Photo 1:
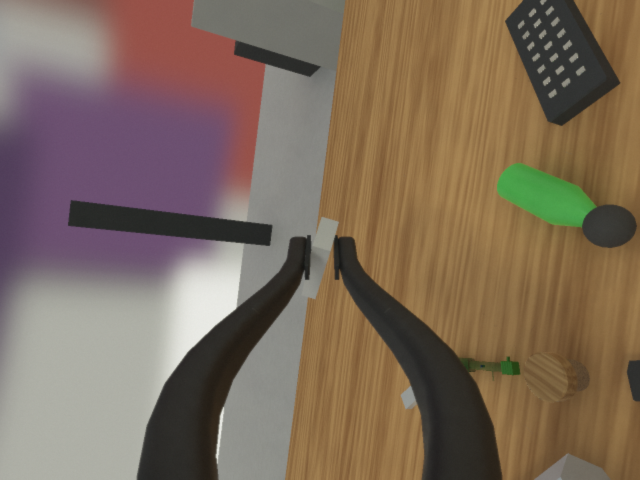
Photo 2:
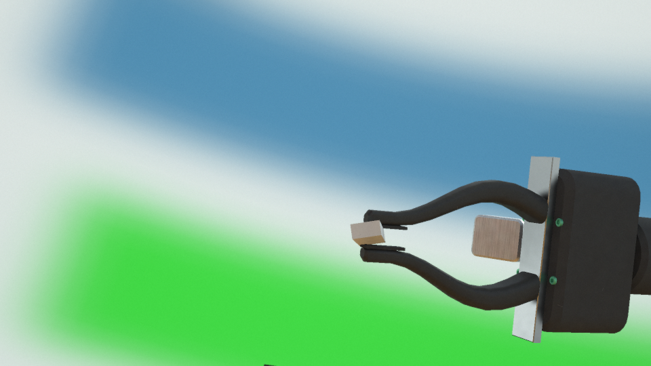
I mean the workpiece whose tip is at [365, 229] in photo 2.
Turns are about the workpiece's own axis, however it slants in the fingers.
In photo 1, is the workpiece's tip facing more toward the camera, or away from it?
away
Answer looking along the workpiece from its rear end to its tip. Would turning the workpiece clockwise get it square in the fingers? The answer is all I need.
no
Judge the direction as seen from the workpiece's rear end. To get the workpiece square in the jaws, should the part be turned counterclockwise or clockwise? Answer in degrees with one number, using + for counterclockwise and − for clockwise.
15
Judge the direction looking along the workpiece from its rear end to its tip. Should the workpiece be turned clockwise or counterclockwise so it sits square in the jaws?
counterclockwise
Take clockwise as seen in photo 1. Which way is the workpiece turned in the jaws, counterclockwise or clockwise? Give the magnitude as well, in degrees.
clockwise, 15 degrees
